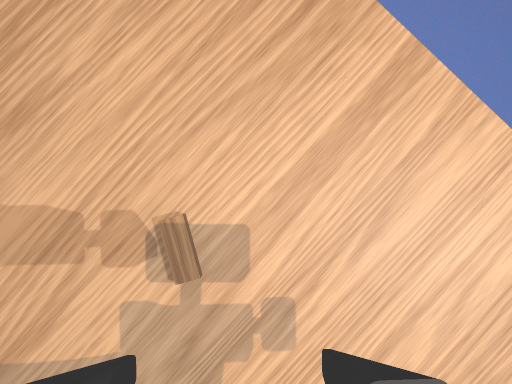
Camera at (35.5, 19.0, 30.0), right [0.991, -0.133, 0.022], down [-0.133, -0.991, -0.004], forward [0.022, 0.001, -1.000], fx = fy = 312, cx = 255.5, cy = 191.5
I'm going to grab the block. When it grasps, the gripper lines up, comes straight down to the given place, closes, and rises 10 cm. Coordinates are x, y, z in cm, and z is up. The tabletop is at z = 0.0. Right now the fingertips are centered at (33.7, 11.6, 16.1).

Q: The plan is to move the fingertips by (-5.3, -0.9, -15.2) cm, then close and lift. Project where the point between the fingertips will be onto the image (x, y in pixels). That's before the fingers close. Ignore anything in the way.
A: (184, 292)

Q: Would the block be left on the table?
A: Yes.
